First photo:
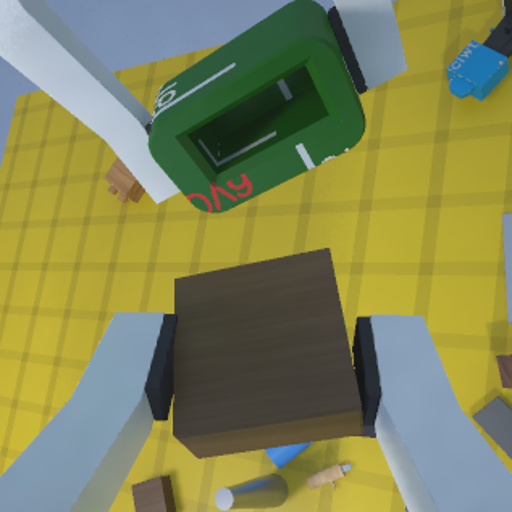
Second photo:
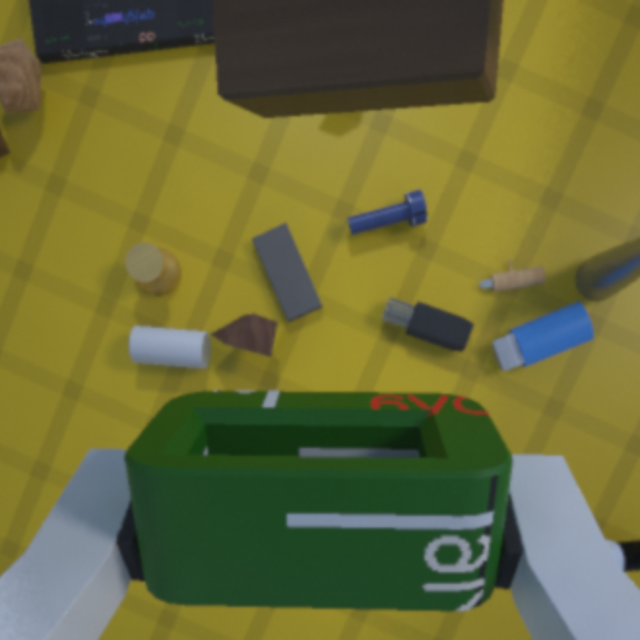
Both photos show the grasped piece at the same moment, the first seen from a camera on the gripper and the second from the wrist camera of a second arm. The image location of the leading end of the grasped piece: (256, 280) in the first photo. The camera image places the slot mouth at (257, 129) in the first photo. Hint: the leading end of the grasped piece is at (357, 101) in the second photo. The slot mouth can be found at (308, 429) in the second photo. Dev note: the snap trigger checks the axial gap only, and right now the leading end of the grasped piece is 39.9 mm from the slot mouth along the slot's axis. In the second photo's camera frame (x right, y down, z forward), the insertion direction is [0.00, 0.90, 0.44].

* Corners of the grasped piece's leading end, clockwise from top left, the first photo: (178, 277), (326, 247), (331, 282), (195, 308)
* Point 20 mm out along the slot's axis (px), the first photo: (259, 180)
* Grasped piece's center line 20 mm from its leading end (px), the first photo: (265, 363)
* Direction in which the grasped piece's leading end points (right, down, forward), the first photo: [-0.08, -0.85, 0.52]
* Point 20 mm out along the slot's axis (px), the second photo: (305, 280)
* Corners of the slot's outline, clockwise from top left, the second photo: (203, 411), (420, 414), (430, 451), (180, 448)
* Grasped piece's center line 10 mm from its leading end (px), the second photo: (359, 2)
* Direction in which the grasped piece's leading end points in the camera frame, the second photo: [0.00, 0.94, 0.34]
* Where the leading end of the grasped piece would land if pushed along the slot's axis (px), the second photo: (352, 409)
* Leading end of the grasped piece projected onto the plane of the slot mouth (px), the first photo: (253, 167)

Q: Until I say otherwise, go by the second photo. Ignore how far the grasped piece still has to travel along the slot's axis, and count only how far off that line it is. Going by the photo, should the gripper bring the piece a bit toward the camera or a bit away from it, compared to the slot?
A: A bit toward the camera, 8.1 mm.

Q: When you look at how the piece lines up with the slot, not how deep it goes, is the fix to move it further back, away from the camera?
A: No

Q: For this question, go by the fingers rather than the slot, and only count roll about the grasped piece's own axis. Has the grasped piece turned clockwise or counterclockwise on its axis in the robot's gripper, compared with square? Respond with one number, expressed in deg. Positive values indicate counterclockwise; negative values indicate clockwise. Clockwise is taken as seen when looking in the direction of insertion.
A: 10

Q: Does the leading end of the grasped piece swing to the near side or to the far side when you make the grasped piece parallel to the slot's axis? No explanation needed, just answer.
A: Far side

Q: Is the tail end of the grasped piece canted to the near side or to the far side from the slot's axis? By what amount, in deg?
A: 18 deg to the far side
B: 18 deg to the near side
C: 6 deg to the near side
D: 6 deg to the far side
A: D

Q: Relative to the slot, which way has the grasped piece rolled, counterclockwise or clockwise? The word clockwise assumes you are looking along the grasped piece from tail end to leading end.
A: Clockwise

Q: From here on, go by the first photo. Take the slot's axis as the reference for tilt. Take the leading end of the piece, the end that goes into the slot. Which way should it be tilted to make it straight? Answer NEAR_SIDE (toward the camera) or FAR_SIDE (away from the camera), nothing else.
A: FAR_SIDE

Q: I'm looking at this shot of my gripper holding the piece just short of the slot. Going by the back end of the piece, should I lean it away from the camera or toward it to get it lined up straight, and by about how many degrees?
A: Toward the camera, 5°
